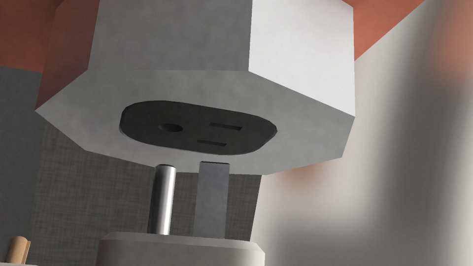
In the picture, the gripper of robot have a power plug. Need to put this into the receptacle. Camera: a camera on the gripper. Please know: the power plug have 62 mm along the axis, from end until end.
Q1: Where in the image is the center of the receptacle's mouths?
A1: [196, 131]
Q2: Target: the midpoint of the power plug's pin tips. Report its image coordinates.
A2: [192, 168]
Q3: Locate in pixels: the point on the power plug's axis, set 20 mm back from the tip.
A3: [183, 260]
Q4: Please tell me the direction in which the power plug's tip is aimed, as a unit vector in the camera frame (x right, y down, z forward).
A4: [0.07, -0.95, 0.32]
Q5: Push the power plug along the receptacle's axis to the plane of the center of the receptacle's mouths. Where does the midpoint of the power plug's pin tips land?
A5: [195, 132]
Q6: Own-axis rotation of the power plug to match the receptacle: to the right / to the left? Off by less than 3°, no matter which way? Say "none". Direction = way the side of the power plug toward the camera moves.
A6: Right
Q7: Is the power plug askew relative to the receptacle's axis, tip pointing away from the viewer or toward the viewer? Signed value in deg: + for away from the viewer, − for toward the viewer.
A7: -1
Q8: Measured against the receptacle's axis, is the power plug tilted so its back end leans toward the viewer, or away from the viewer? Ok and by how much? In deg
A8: Away, 1°
